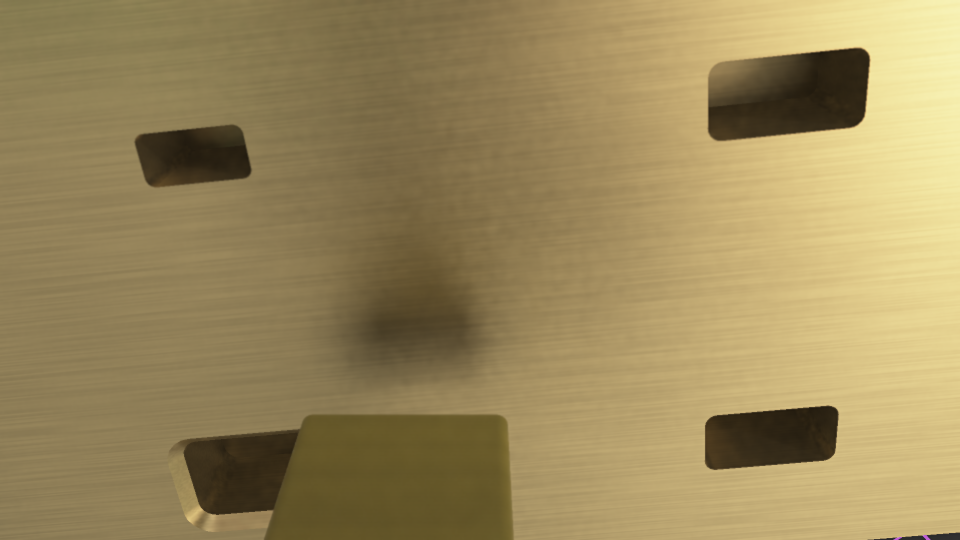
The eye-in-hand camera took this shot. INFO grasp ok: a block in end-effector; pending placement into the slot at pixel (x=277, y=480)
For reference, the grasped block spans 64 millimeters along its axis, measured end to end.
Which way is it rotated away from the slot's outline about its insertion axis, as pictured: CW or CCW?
CW

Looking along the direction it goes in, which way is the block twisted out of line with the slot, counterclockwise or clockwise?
It's twisted 6° clockwise out of line.

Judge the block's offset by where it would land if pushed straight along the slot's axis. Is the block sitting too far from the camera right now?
No

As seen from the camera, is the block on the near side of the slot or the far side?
near

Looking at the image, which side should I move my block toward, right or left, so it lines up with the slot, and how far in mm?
Left, 14.6 mm
